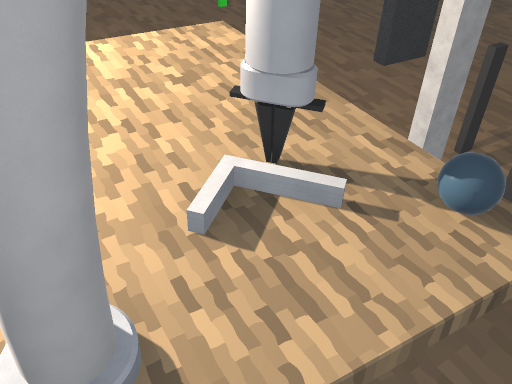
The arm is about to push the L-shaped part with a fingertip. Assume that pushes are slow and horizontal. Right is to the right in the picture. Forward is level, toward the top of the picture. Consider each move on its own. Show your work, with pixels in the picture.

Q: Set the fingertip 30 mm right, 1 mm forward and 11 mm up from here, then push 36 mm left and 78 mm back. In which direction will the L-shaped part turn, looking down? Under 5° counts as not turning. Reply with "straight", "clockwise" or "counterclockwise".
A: Center of mass: (255, 186)
Path: (301, 151) to (270, 193)
Looking along the push, its line passes 19 mm left of the center of mass.
Pushing on the left turns it clockwise.
Answer: clockwise

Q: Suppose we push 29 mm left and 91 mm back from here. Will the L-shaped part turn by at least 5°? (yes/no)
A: Center of mass: (255, 186)
Path: (273, 159) to (246, 210)
The line of the push goes through the center of mass.
That leaves almost no lever to turn it.
Answer: no

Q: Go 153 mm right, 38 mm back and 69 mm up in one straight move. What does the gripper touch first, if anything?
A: Path of the gripper's tip: (273, 159) to (434, 125)
Height above the table: 4 mm to 73 mm
Nothing is in the way.
Answer: Nothing

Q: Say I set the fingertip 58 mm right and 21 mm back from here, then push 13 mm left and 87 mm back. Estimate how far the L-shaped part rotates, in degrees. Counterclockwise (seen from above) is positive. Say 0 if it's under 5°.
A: Center of mass: (255, 186)
Path: (327, 171) to (324, 224)
Looking along the push, its line passes 71 mm left of the center of mass.
Pushing on the left turns it clockwise.
Answer: -33

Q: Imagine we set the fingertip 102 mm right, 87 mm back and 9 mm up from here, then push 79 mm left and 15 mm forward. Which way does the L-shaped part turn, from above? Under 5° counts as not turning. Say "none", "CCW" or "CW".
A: Center of mass: (255, 186)
Path: (382, 203) to (299, 192)
Looking along the push, its line passes 1 mm left of the center of mass.
That leaves almost no lever to turn it.
Answer: none

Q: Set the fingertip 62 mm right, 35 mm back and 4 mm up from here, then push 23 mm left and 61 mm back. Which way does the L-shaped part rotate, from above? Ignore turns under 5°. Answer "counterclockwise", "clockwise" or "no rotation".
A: Center of mass: (255, 186)
Path: (333, 175) to (317, 211)
Looking along the push, its line passes 68 mm left of the center of mass.
Pushing on the left turns it clockwise.
Answer: clockwise
